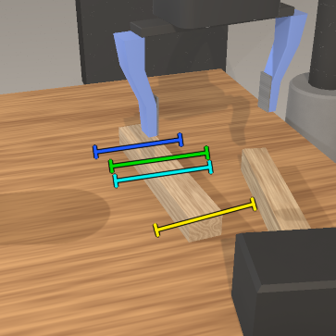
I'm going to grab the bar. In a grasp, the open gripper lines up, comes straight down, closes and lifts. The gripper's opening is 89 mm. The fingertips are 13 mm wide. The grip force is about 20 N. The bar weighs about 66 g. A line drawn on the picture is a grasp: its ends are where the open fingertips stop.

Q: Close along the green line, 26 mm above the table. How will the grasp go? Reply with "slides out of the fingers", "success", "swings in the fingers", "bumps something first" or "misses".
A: misses
